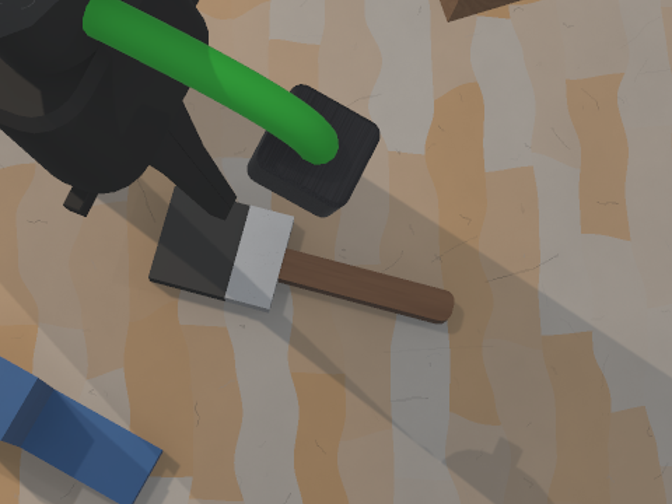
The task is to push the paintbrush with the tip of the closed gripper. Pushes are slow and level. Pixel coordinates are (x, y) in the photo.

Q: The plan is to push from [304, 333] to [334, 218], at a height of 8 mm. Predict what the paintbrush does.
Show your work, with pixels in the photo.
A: In the photo, it goes mostly up.
The center of mass is at [273, 262].
The push's line passes right of the center of mass.
Pushing up, right of the center of mass, turns it counterclockwise.
Answer: It slides, and turns counterclockwise by about 35° (seen from above).
